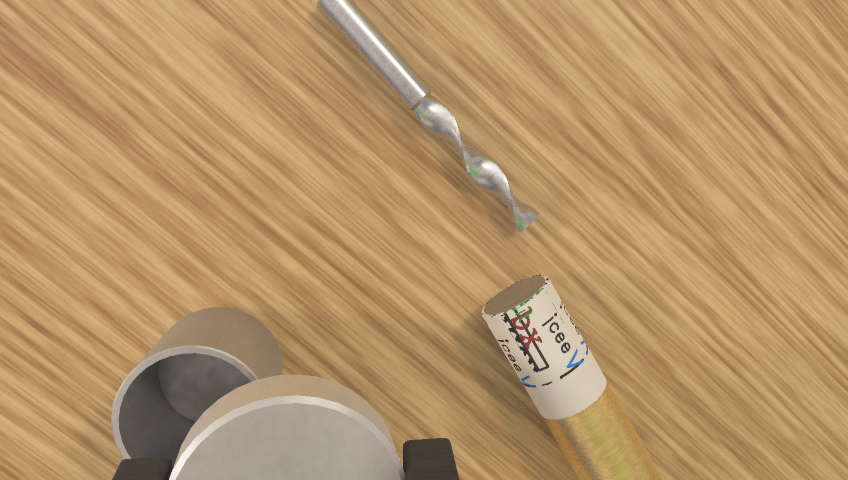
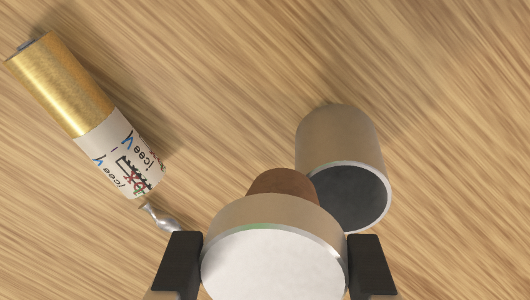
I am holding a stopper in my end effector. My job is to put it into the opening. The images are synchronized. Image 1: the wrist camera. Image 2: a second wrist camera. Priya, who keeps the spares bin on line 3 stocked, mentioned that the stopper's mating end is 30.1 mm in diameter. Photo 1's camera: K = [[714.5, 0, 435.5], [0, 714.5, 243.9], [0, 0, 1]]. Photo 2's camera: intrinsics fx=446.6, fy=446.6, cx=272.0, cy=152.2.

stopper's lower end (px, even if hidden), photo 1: (289, 431)
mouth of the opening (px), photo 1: (192, 420)
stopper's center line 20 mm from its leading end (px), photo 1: (289, 470)
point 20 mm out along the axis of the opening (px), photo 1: (172, 458)
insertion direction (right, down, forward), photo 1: [-0.14, -0.13, 0.98]
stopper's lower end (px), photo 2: (283, 194)
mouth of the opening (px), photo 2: (343, 200)
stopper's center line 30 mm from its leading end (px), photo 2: (274, 260)
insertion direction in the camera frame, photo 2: [0.05, -0.57, 0.82]
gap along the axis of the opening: 2 mm
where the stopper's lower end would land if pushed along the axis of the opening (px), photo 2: (283, 190)
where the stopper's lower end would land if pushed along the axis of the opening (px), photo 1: (289, 428)
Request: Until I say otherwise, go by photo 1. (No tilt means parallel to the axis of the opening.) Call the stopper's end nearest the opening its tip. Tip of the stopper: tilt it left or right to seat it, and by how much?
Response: Right by 3°
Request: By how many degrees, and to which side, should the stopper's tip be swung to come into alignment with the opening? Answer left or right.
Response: 3 degrees, right
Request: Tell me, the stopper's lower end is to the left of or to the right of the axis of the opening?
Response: right
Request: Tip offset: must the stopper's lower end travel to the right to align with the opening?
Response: no
